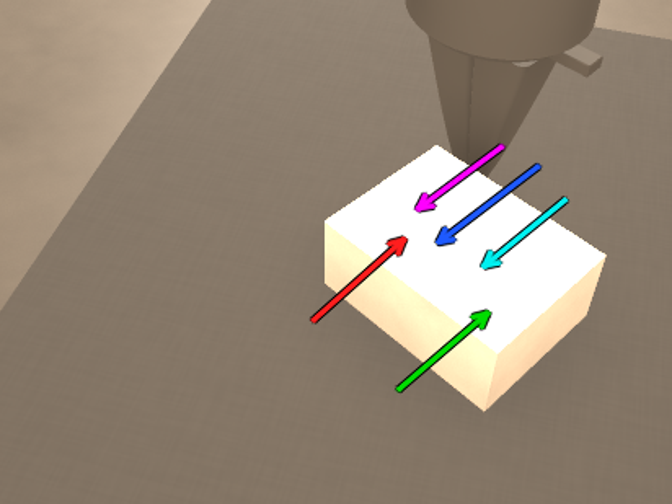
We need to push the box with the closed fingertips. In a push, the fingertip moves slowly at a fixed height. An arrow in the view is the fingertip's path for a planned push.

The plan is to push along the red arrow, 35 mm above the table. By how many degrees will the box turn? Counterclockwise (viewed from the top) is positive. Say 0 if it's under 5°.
-16
